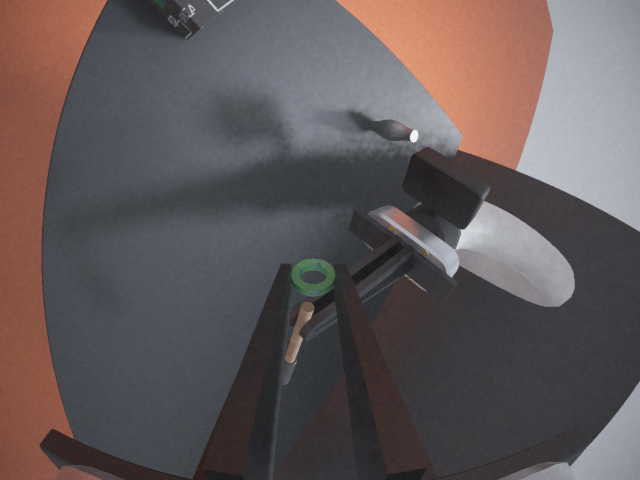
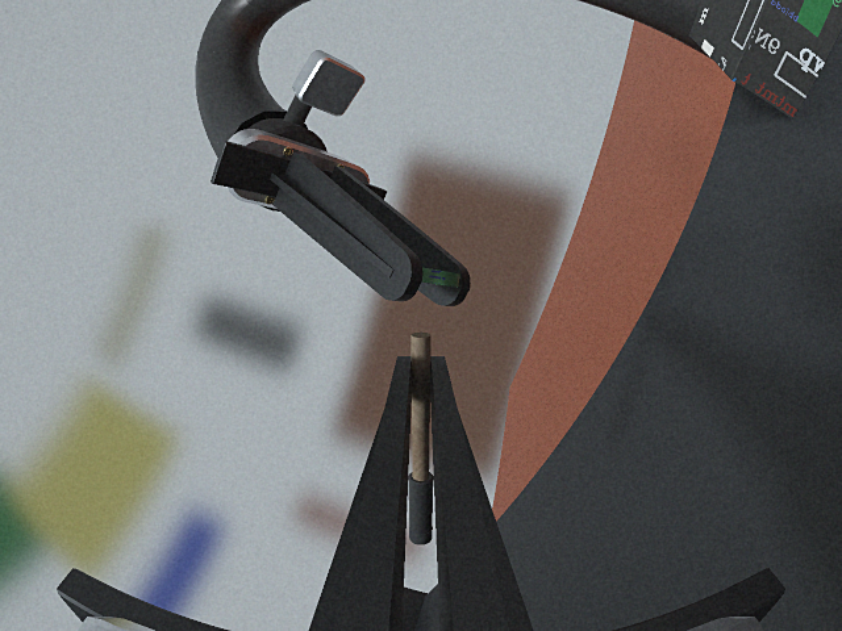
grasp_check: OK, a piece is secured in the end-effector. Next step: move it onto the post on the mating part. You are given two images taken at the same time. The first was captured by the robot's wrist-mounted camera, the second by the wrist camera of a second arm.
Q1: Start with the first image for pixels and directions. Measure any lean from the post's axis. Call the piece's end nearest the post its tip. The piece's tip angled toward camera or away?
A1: away

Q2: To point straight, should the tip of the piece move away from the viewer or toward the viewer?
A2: toward

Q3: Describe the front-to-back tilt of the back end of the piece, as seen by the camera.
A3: Leaning toward the camera

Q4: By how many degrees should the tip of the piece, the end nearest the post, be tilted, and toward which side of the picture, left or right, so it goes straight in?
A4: 12° to the left

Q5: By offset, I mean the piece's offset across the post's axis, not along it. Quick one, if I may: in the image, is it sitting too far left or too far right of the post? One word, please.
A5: left

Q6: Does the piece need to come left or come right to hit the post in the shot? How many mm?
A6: Right, 2 mm

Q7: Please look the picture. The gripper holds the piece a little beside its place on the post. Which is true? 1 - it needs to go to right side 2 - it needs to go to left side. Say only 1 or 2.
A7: 1

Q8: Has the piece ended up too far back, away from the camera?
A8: Yes
